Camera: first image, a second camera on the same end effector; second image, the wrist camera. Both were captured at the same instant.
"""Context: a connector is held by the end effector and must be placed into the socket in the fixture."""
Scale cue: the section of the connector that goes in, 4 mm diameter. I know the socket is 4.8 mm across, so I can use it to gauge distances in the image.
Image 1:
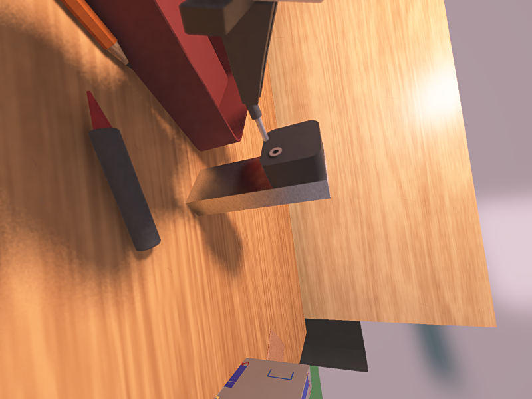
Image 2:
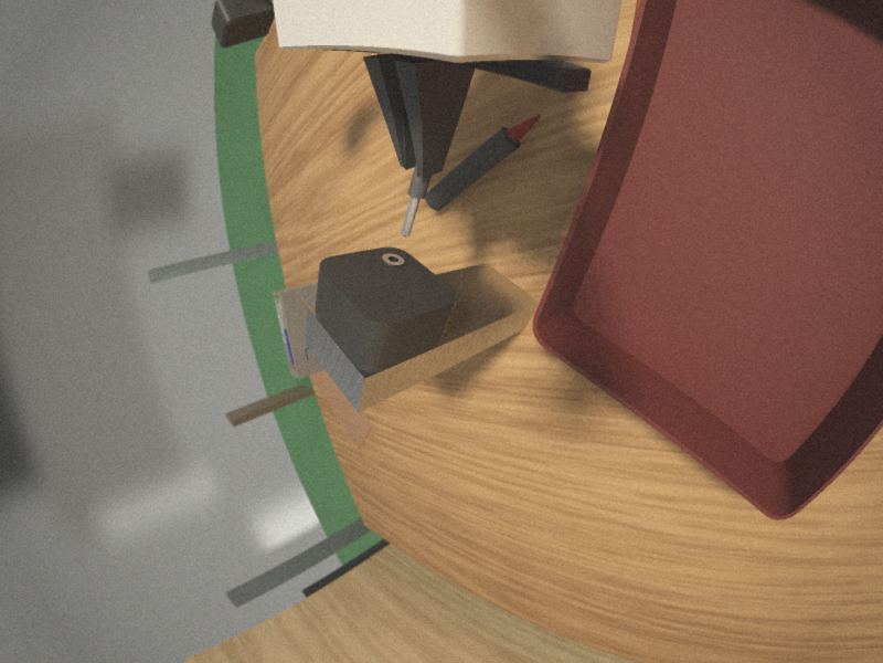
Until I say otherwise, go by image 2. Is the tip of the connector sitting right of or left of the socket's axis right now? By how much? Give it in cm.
Right, 0.23 cm
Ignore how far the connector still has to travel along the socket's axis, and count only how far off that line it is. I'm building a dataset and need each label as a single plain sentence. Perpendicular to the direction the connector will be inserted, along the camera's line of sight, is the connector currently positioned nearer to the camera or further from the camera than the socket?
It is positioned further from the camera.
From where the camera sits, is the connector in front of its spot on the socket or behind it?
behind
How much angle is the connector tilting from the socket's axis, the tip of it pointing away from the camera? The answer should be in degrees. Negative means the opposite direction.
0
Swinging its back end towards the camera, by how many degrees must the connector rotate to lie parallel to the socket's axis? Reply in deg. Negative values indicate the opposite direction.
0
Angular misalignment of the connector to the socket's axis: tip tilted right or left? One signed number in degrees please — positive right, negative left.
0
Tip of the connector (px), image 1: [266, 140]
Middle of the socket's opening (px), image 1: [275, 151]
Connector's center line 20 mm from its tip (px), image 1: [255, 113]
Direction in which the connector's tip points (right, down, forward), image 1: [0.34, 0.62, 0.71]
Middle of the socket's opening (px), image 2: [393, 259]
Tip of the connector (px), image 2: [405, 235]
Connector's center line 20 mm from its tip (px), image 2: [417, 190]
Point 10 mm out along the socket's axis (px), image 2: [398, 238]
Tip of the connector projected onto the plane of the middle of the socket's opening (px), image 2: [399, 258]
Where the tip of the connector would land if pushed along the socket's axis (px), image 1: [271, 152]
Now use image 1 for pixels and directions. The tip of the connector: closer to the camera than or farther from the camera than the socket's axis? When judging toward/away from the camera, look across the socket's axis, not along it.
Farther
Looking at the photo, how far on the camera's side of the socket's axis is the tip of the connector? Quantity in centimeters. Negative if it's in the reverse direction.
-0.10
